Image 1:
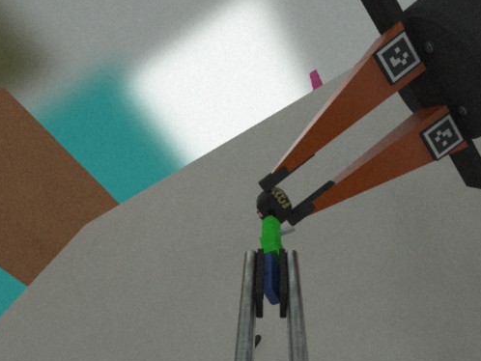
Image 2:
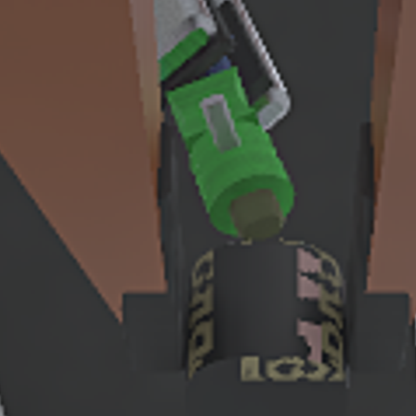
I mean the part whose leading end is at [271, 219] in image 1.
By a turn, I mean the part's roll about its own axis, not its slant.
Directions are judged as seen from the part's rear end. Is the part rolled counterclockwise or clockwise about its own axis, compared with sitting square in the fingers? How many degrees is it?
23° counterclockwise

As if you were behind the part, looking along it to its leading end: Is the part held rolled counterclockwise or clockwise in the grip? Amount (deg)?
23° counterclockwise

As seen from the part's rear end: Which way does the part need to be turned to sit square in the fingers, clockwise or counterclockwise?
Clockwise

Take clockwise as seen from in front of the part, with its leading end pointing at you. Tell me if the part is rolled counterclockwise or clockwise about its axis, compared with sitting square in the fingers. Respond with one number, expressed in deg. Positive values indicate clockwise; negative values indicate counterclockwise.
23
